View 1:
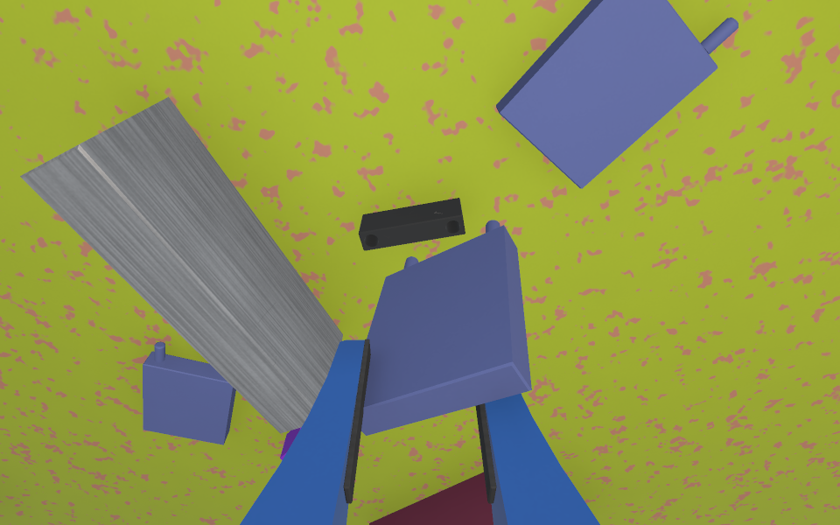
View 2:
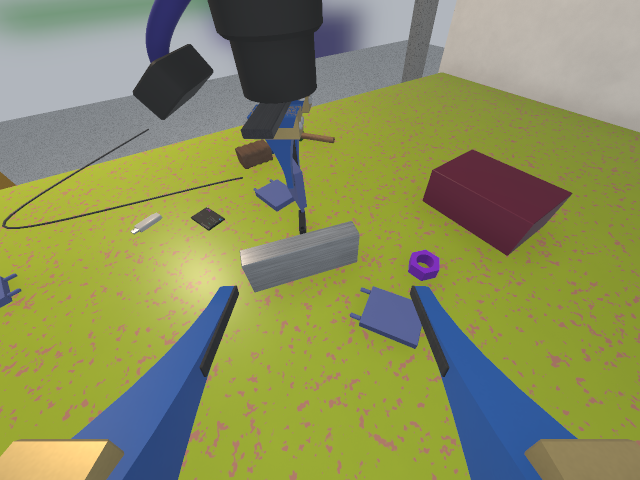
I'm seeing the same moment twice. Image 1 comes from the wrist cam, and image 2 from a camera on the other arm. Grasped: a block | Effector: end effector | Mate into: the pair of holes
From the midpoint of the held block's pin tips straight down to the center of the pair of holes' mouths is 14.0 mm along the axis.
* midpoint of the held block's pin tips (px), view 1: [451, 243]
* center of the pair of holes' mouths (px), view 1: [411, 233]
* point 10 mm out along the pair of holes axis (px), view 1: [411, 250]
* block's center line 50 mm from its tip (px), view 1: [435, 373]
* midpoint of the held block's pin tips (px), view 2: [298, 203]
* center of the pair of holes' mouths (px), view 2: [302, 219]
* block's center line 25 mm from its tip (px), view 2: [295, 187]
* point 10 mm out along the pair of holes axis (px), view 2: [300, 213]
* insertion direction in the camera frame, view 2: [0.04, 0.66, 0.75]
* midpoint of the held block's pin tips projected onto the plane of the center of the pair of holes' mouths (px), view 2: [299, 212]
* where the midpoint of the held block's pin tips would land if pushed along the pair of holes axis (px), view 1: [448, 221]
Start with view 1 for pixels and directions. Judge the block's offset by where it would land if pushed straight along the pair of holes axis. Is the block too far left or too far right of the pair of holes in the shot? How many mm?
Right, 12 mm
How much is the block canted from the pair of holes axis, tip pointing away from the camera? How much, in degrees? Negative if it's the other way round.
-0.8
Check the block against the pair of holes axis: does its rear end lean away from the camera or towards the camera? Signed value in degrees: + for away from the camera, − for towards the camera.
0.8
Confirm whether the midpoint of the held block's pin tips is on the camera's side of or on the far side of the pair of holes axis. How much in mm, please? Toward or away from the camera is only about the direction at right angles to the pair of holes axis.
camera's side, 4 mm
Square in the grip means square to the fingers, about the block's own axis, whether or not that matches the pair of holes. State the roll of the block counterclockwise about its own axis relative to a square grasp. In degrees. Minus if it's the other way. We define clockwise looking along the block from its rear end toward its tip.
31.8
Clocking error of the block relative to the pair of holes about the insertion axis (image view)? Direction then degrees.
CCW 20.7 deg
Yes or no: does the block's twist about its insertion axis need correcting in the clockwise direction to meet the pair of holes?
Yes
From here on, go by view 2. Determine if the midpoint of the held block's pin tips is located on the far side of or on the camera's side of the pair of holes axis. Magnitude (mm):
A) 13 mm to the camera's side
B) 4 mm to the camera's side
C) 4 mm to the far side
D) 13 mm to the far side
D
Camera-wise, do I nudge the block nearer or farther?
nearer
